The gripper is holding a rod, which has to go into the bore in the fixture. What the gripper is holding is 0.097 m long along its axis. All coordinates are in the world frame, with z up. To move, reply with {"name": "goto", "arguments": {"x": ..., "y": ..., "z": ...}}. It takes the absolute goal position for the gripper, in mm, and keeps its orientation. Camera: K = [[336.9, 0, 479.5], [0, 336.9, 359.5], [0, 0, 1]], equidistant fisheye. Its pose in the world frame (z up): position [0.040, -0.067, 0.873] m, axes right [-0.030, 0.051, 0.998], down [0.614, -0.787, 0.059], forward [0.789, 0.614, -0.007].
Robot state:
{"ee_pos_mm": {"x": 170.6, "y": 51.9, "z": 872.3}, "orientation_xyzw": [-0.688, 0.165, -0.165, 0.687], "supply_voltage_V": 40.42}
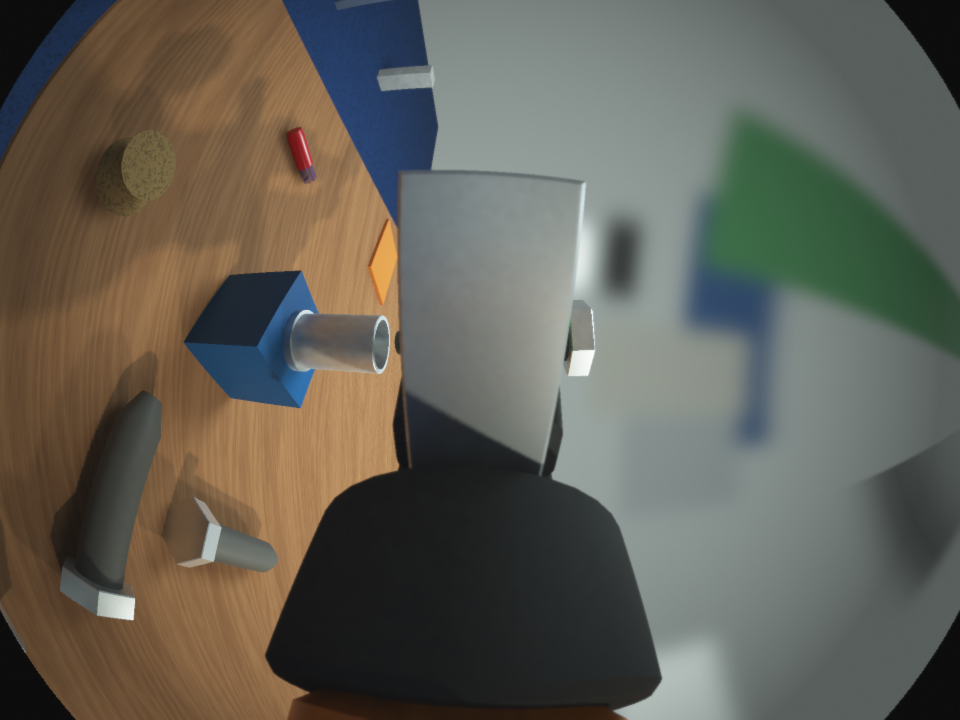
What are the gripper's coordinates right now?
{"x": 170.6, "y": 51.9, "z": 872.3}

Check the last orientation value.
[-0.688, 0.165, -0.165, 0.687]
